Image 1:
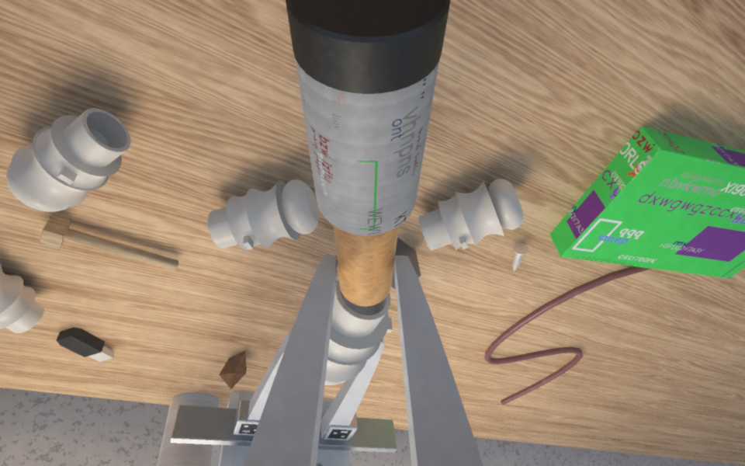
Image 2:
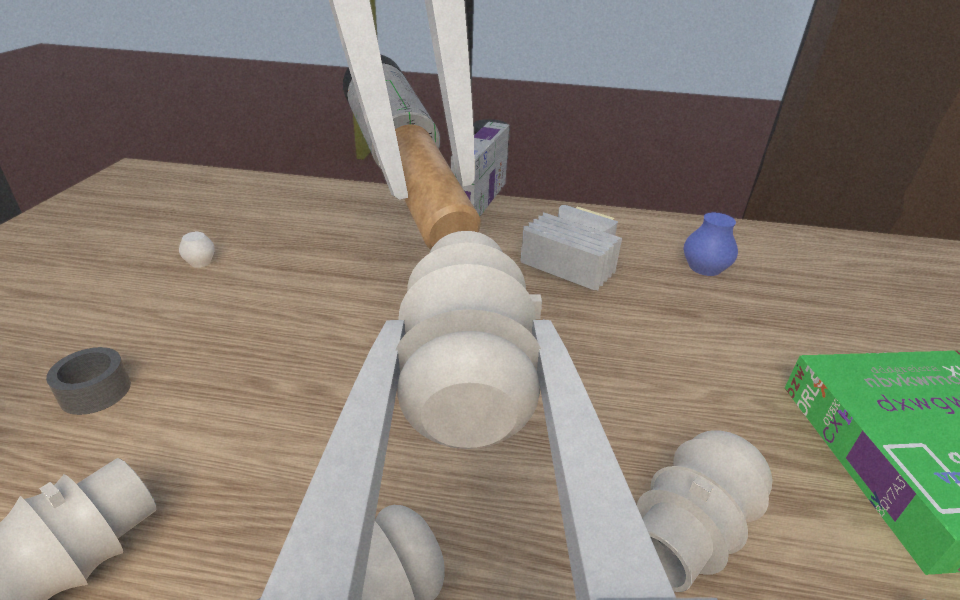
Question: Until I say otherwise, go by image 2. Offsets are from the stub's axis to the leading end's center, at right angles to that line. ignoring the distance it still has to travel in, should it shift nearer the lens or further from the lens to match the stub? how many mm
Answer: nearer the lens, 1.7 mm
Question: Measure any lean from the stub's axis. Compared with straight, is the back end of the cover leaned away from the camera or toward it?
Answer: Toward the camera
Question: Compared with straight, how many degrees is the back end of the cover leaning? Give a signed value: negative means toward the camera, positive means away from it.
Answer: -15°
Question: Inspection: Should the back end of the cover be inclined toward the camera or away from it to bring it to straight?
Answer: The back end should be inclined 15° away from the camera.
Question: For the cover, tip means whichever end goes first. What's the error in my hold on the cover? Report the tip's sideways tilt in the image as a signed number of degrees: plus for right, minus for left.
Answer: 14°
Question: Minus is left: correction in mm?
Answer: 1.3 mm
